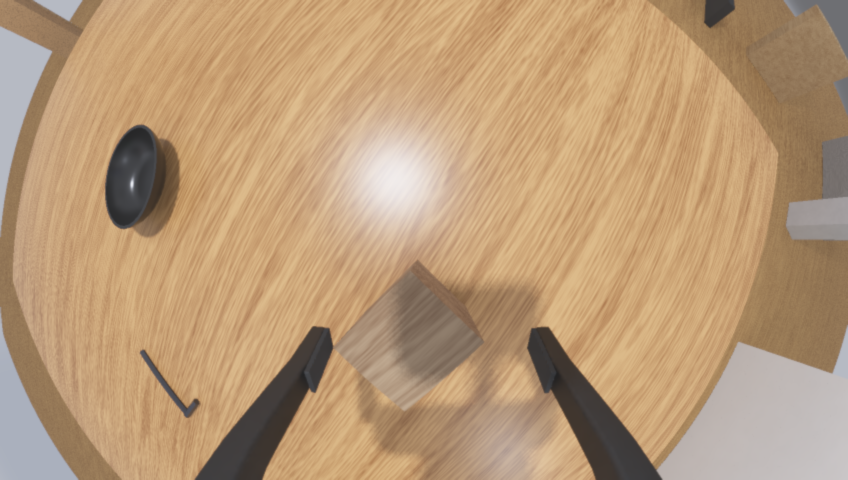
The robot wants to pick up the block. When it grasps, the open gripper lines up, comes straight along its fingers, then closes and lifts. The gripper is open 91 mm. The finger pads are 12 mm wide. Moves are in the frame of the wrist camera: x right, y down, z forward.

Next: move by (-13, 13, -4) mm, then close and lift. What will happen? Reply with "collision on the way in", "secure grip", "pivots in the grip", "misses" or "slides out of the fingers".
slides out of the fingers

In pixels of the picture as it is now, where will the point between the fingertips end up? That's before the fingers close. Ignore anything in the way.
(402, 370)

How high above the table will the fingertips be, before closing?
70 mm

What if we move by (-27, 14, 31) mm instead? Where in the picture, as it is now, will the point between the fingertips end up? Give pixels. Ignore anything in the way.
(380, 345)

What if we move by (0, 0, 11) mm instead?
(429, 333)

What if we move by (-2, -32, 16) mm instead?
(425, 266)

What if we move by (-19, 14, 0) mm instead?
(388, 369)

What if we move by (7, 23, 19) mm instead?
(441, 370)

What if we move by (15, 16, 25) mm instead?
(456, 353)

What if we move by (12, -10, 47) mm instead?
(448, 299)
